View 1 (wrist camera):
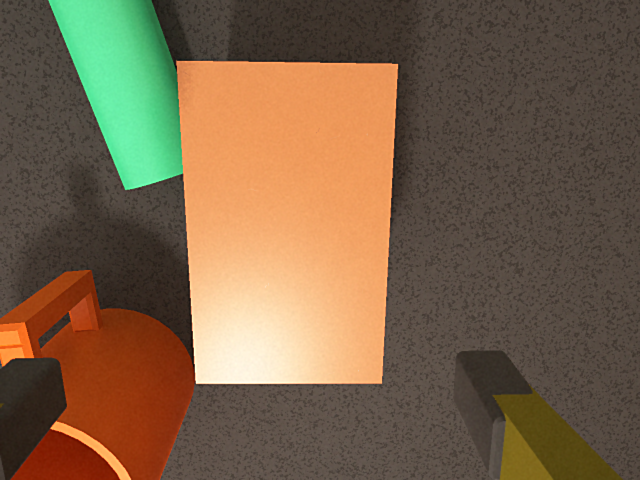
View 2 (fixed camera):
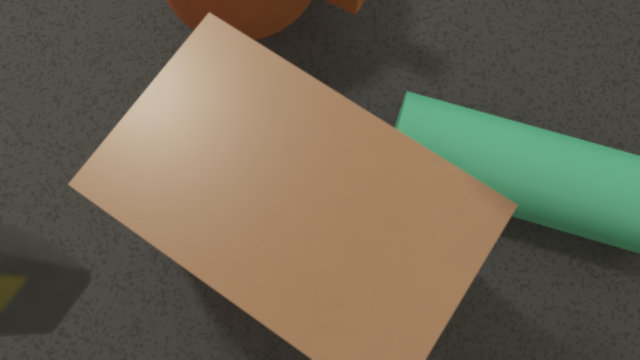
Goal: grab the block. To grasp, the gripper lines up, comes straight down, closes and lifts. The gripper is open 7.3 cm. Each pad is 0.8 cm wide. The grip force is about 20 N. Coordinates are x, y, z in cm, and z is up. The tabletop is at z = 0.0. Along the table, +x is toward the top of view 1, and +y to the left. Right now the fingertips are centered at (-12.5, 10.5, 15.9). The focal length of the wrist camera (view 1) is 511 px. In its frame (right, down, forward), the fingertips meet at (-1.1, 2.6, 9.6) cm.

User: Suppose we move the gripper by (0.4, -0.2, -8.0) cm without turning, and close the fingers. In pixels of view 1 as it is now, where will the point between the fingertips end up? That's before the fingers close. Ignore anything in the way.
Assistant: (287, 241)

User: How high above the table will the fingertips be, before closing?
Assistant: 7.8 cm

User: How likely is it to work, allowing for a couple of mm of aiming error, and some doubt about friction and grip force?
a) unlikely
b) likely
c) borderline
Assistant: b
